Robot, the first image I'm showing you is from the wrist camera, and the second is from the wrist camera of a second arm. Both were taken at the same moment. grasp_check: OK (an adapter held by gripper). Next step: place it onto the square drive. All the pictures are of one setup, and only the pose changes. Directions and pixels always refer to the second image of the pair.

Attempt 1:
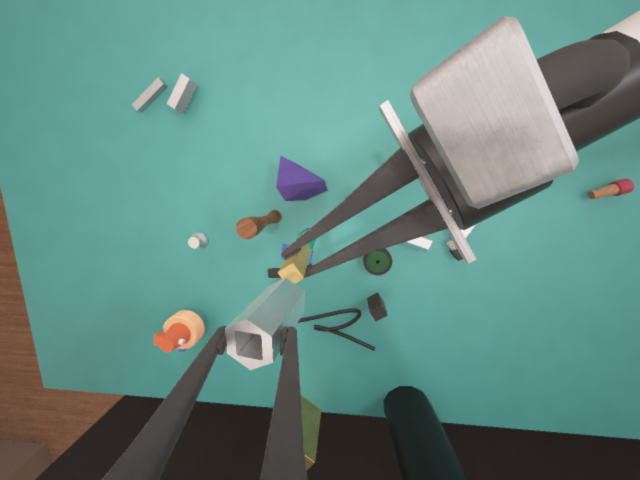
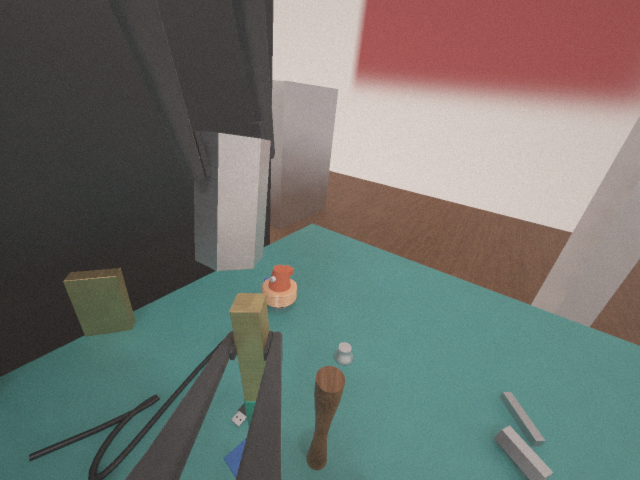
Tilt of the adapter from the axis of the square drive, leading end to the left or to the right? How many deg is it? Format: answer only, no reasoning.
Left, 9°
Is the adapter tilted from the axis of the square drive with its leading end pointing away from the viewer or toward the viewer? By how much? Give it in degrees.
Toward, 6°
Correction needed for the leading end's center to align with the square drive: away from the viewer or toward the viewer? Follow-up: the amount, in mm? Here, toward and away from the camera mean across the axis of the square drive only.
Toward, 4.0 mm
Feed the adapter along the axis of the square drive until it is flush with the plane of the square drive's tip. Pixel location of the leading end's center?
(236, 298)
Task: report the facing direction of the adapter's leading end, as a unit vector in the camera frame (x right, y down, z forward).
[-0.12, 0.95, 0.30]

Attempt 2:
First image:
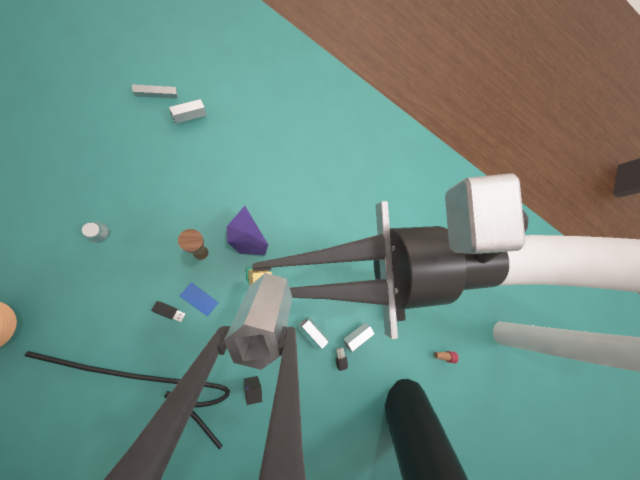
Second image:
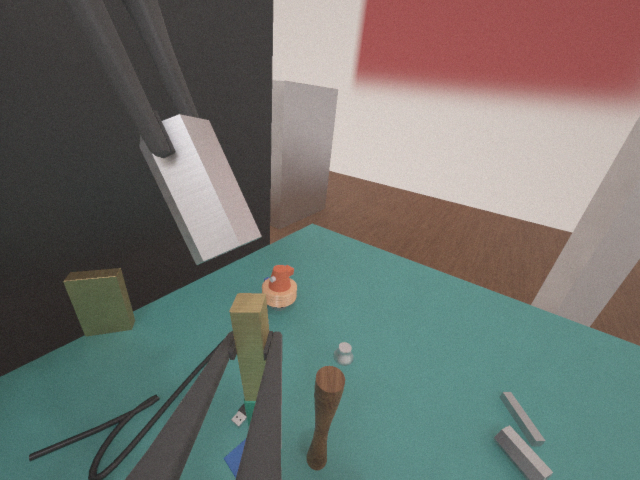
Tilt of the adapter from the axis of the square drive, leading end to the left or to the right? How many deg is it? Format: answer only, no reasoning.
Right, 16°
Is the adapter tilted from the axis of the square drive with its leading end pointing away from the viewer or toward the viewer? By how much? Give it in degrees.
Toward, 26°
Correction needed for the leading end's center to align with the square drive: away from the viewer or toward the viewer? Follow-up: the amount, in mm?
Away, 1.0 mm
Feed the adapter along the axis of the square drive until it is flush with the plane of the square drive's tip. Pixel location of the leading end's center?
(238, 306)
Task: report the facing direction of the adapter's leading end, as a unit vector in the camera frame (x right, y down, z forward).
[0.40, 0.91, 0.09]
